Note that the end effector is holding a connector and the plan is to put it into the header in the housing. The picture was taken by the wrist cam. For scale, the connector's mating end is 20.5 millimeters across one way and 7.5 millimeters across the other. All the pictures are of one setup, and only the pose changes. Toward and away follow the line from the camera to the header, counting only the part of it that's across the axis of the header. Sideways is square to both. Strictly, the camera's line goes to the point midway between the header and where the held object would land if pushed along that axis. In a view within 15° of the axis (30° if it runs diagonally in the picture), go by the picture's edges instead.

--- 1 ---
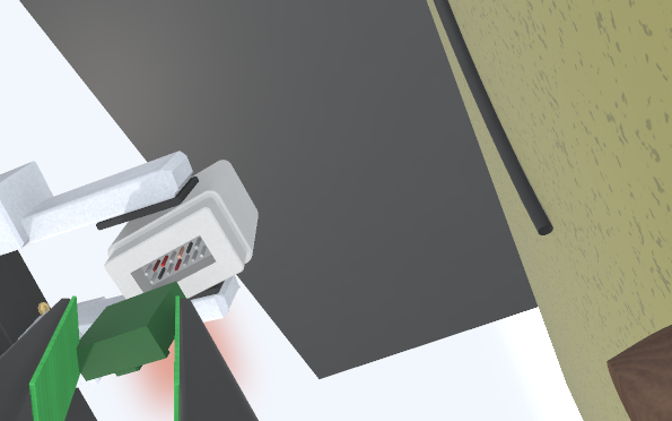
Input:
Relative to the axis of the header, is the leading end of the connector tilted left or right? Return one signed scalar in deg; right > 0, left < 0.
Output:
+6.7
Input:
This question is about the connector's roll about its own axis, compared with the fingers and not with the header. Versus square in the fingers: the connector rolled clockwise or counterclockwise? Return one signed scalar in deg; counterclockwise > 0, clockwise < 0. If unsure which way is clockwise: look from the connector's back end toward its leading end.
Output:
+30.8
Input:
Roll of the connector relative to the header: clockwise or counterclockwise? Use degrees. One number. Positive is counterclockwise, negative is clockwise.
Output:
-3.1
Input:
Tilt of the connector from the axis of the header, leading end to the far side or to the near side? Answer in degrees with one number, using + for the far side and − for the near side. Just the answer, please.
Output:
-9.9
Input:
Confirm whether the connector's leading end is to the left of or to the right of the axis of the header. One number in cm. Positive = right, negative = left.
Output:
-0.13
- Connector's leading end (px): [148, 306]
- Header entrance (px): [172, 267]

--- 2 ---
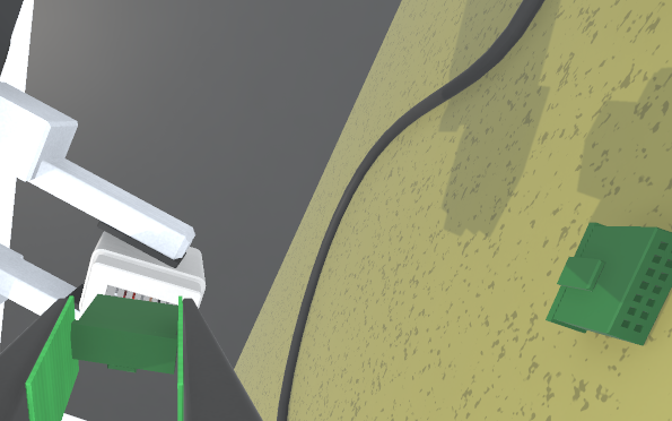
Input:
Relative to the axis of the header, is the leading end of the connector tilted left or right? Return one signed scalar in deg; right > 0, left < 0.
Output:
+6.9
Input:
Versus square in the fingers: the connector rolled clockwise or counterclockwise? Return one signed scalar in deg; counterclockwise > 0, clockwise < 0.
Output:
-6.2
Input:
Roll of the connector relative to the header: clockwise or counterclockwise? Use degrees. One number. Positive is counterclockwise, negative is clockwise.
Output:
+10.8
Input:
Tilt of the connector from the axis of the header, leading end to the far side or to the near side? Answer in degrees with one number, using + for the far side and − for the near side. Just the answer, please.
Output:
-2.1
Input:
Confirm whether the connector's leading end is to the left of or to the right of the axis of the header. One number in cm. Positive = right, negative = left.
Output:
+0.03
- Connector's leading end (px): [140, 314]
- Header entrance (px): [140, 307]

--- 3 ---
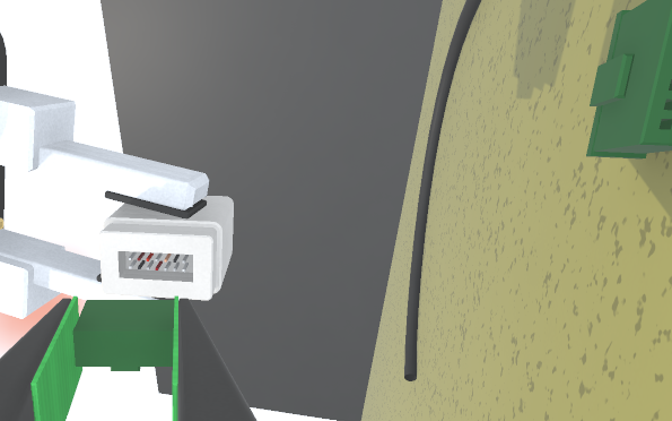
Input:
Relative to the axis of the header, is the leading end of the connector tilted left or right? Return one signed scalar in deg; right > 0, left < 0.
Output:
-10.0
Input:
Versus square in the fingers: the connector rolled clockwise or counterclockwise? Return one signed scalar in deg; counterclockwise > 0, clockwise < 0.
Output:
0.0
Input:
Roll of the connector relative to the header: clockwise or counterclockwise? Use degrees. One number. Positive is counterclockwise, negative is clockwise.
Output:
0.0
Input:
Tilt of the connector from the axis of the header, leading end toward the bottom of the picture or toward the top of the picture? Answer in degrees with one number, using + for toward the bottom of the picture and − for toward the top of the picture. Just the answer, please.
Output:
+1.9
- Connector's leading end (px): [131, 314]
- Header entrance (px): [155, 266]

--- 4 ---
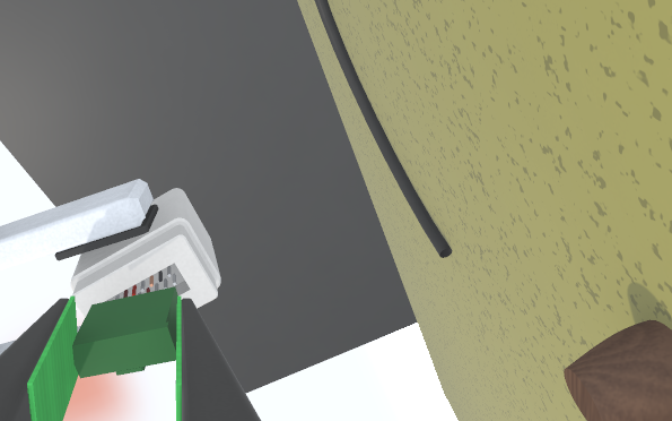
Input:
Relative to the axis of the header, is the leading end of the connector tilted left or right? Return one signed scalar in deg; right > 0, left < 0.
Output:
+7.4
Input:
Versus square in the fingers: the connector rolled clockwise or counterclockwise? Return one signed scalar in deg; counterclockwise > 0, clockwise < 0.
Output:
+16.3
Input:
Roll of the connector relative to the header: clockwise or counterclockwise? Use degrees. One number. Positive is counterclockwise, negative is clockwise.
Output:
-13.6
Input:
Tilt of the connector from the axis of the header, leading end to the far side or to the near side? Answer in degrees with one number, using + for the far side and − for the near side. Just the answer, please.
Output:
-5.4
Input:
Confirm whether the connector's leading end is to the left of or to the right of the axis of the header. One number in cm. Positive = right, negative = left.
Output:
-0.14
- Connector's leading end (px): [138, 309]
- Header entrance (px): [145, 296]
